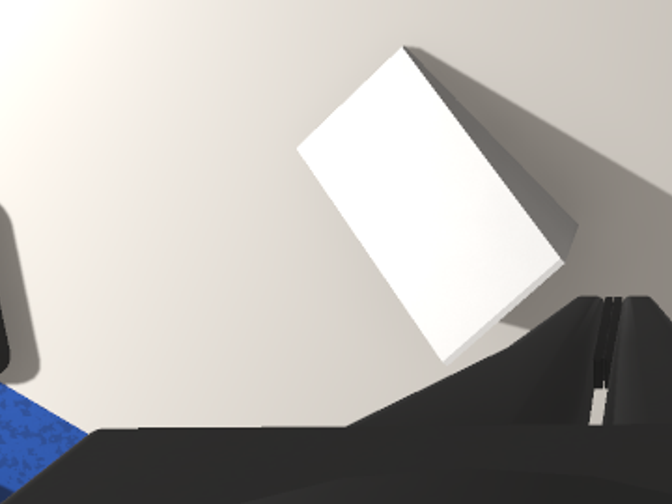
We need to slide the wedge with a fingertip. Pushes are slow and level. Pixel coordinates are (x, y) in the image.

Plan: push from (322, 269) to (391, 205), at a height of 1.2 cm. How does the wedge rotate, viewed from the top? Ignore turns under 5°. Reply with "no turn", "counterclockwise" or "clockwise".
clockwise
